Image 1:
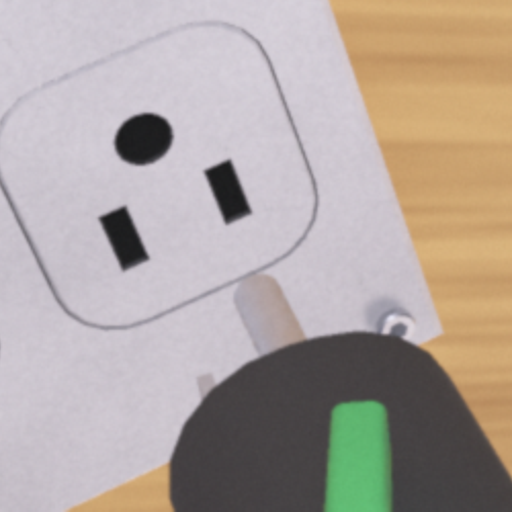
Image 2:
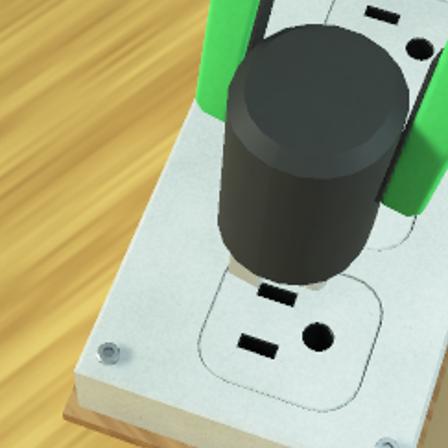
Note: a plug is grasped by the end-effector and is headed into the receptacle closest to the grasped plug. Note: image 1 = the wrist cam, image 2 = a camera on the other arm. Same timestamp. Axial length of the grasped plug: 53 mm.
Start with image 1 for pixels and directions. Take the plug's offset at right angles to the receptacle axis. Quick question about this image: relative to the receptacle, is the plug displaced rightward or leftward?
It's displaced rightward.
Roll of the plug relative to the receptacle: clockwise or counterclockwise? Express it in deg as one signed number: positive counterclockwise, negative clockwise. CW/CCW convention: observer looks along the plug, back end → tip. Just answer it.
-11
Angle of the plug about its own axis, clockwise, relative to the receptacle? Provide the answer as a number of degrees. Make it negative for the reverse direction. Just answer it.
11
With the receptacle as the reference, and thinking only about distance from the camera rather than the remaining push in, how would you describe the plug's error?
Further from the camera than the target
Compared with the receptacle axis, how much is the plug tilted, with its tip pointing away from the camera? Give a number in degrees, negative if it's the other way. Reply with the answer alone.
0
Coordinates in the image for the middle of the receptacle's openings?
(161, 180)
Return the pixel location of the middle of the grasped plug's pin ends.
(262, 339)
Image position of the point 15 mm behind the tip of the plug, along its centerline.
(307, 431)
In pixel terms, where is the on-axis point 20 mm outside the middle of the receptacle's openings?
(206, 278)
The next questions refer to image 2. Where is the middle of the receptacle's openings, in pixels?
(291, 327)
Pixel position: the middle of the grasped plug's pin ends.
(286, 265)
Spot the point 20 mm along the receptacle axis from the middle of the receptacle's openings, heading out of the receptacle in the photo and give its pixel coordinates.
(301, 282)
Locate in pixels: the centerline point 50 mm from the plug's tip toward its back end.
(318, 100)
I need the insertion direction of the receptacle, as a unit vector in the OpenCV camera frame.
[-0.02, 0.42, 0.91]
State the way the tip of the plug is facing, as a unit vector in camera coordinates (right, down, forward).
[-0.02, 0.42, 0.91]
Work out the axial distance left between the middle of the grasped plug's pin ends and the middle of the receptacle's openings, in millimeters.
28.8 mm
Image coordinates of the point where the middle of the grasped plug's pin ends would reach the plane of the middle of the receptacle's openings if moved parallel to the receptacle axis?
(273, 333)
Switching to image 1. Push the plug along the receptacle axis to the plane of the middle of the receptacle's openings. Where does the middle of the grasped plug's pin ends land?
(191, 192)
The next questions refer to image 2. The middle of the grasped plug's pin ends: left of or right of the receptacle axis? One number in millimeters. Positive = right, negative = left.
-3.4
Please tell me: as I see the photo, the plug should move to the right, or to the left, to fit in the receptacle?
To the right
